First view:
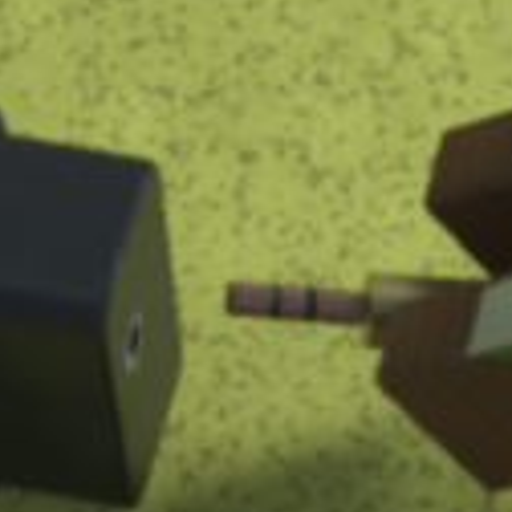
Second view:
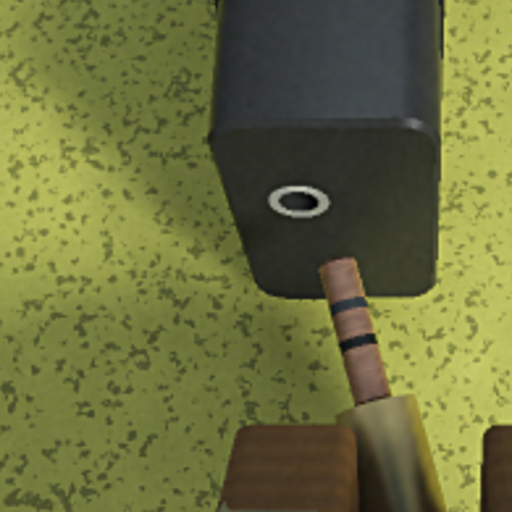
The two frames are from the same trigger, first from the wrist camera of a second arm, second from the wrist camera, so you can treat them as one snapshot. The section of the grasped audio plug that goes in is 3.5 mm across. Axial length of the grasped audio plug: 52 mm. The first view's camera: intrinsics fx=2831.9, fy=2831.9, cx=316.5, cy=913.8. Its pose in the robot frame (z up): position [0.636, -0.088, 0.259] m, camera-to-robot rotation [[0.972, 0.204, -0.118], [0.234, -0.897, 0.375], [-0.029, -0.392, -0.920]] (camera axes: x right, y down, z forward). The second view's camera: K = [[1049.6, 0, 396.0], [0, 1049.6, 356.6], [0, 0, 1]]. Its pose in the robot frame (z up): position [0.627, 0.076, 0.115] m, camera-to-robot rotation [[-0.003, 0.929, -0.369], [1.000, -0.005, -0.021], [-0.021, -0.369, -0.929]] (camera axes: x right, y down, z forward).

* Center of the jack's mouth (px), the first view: [134, 341]
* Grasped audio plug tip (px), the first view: [226, 297]
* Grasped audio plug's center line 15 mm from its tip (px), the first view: [376, 310]
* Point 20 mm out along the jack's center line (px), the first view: [331, 377]
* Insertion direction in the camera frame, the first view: [-0.97, -0.20, 0.12]
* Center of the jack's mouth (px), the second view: [299, 201]
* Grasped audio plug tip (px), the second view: [335, 260]
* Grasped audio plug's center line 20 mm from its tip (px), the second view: [392, 470]
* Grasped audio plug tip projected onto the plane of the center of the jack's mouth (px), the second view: [338, 179]
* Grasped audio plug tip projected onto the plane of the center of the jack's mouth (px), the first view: [141, 282]
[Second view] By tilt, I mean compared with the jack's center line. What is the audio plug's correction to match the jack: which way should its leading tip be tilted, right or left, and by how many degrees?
Right, 16 degrees
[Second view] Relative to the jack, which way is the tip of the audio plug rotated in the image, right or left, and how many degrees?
Left, 16 degrees
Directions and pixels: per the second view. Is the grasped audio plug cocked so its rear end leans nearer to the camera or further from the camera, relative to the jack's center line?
Further
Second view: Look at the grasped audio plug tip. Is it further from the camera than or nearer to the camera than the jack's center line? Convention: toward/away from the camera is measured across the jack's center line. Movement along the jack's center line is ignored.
Nearer
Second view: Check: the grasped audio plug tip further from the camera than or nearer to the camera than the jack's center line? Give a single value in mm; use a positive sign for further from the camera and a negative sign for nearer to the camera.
-4.5
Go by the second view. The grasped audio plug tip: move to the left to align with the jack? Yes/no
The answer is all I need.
Yes
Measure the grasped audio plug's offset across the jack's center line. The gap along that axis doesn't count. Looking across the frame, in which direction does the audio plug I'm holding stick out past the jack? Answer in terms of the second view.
To the right.
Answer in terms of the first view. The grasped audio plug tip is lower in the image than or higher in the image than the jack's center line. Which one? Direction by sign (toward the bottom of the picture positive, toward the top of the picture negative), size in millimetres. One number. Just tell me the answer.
-5.7
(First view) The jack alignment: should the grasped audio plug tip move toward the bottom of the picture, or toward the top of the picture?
Down
